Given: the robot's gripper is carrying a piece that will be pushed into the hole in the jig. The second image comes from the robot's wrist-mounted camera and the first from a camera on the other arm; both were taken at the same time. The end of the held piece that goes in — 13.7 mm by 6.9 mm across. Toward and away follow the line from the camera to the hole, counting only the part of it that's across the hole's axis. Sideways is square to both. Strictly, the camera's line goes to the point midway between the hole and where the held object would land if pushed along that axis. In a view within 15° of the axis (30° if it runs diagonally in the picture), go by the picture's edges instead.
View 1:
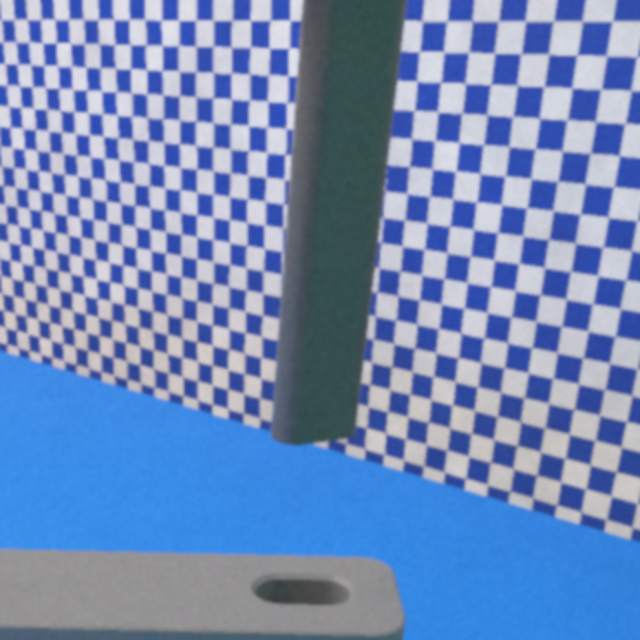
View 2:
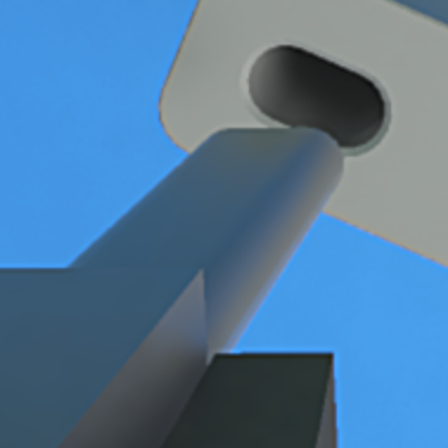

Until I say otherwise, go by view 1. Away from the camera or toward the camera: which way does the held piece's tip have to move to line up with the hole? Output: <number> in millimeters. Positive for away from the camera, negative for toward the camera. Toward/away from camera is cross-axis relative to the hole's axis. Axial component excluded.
1
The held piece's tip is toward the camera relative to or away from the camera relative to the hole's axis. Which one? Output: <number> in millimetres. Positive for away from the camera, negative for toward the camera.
-1
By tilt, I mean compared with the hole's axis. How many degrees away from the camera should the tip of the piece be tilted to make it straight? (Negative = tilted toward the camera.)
-2°
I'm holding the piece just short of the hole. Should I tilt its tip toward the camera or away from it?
Toward the camera.
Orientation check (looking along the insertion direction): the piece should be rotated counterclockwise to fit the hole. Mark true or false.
False
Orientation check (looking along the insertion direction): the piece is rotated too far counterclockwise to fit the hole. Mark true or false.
True
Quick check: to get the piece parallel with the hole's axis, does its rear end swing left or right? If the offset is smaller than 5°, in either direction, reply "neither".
neither
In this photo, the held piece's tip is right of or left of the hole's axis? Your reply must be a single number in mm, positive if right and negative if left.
0
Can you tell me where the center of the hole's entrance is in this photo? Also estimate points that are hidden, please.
[302, 588]
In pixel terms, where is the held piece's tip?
[313, 433]
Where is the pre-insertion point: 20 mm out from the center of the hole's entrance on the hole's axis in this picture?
[308, 476]
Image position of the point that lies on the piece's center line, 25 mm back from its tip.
[329, 267]
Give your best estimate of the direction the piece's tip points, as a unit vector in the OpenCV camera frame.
[-0.04, 0.86, 0.50]
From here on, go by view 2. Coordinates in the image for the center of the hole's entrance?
[315, 98]
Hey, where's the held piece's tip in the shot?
[270, 163]
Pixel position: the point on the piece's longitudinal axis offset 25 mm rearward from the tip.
[208, 236]
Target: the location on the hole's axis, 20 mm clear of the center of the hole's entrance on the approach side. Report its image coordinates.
[285, 148]
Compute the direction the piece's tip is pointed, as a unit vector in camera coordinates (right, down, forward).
[0.05, -0.20, 0.98]
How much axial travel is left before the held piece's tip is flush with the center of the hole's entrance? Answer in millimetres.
27 mm
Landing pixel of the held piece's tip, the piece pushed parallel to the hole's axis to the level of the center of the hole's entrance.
[315, 93]
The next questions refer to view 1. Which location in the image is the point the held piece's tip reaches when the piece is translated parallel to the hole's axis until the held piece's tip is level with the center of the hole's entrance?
[305, 590]
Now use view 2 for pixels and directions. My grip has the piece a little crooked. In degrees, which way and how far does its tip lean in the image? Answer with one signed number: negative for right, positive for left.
-2°
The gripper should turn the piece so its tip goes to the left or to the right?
So the tip goes to the left.
